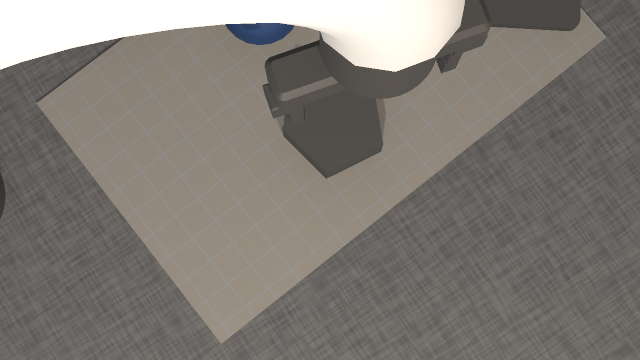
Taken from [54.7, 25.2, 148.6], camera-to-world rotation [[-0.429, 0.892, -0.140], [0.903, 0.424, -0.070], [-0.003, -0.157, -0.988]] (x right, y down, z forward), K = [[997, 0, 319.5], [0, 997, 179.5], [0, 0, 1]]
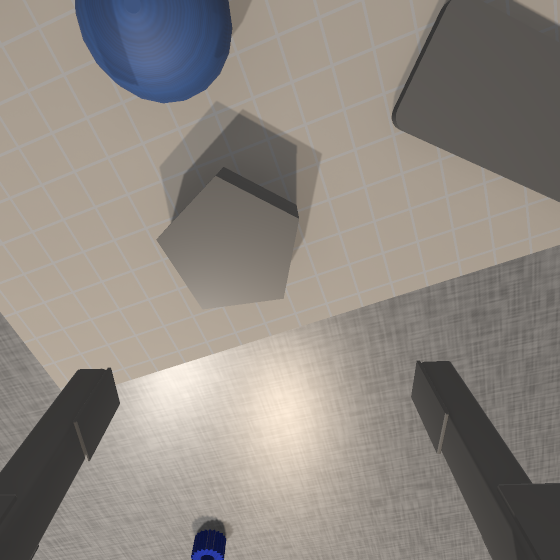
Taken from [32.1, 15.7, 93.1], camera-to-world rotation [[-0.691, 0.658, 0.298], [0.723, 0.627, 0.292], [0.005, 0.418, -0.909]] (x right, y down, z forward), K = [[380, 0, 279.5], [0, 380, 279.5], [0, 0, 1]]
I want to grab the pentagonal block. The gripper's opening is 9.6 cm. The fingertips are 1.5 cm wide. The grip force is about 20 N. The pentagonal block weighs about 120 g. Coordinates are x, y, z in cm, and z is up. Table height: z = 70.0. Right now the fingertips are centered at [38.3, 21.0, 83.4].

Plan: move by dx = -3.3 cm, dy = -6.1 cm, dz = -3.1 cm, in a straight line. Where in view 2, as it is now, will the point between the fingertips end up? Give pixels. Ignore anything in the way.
[196, 157]

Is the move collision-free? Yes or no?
Yes

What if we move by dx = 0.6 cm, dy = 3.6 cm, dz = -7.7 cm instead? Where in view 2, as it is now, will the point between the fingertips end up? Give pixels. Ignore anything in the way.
[309, 330]

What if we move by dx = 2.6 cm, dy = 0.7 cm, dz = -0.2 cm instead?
[228, 432]

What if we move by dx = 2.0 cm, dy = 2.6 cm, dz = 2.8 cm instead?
[280, 533]

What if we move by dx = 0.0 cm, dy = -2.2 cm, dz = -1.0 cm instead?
[215, 324]

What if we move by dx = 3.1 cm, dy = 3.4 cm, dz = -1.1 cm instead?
[274, 455]

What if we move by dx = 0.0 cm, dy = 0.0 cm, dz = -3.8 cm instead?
[267, 321]

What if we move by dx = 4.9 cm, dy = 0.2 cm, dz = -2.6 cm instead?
[190, 410]

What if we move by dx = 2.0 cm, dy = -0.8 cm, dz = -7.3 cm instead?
[231, 301]
